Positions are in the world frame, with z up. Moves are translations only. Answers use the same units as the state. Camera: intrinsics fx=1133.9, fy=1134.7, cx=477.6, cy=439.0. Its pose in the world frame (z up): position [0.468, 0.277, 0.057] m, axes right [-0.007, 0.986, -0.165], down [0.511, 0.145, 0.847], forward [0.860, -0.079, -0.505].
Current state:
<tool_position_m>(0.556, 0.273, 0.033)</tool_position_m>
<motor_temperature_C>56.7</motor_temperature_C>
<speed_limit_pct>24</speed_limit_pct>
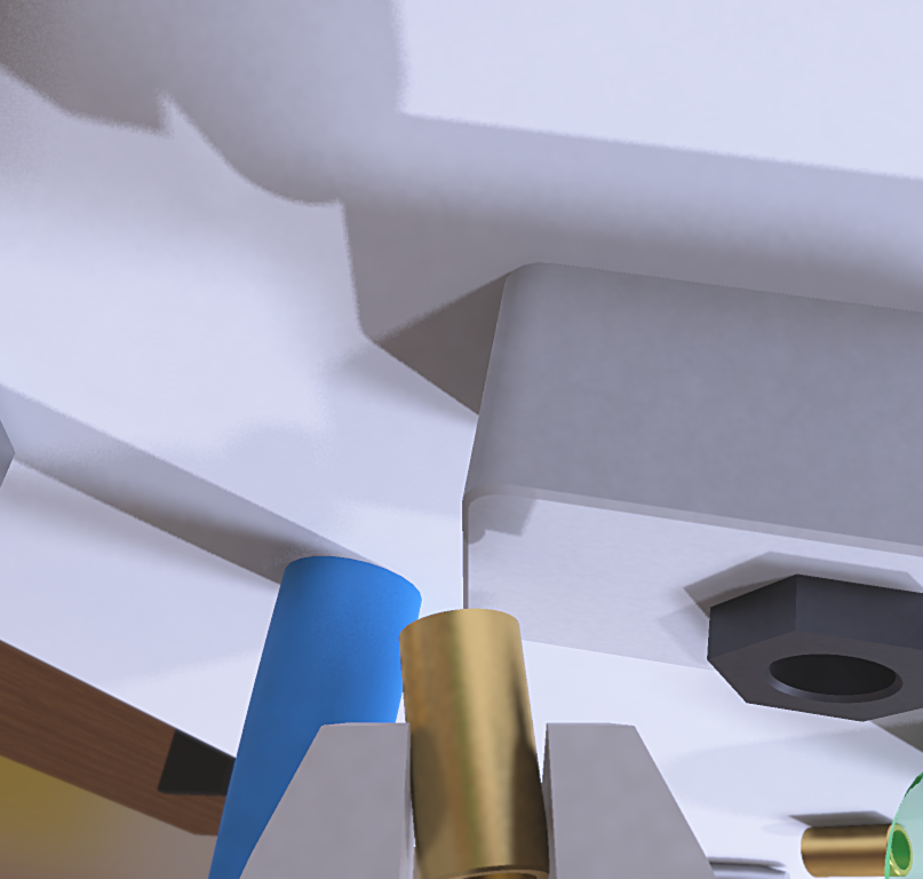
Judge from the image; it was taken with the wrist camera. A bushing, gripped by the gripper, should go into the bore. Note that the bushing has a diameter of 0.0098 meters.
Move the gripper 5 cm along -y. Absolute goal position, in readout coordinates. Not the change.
(0.556, 0.223, 0.033)
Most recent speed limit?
24%
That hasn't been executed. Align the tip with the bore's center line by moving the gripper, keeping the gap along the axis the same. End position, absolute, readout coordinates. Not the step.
(0.560, 0.304, 0.033)
